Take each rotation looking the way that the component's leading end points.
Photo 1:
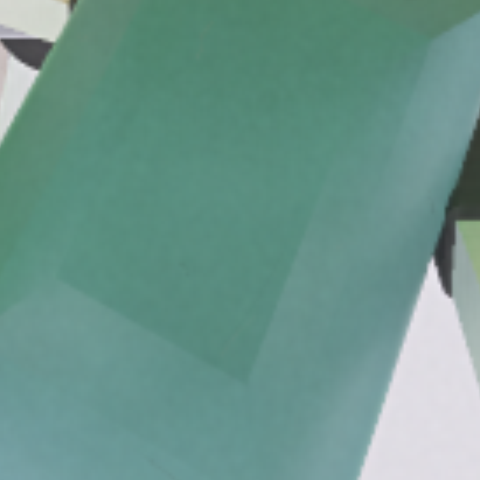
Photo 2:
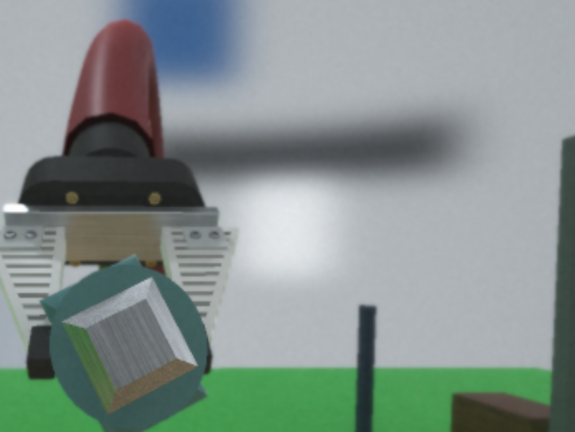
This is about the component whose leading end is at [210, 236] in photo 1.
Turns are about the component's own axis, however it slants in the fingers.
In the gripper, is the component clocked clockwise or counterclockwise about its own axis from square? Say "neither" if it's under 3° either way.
Clockwise
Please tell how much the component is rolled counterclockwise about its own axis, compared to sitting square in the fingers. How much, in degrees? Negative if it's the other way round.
-26
